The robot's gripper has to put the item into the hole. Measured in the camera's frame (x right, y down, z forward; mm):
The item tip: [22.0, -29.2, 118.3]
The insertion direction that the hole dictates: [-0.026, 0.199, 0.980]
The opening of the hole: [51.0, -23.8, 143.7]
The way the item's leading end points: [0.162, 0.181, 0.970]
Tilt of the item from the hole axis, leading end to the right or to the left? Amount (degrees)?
10.8° right
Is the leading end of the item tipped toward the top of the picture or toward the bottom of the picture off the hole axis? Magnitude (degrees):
0.9° up
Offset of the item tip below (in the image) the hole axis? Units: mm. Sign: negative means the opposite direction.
-0.2
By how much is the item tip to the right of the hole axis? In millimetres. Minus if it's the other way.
-29.7
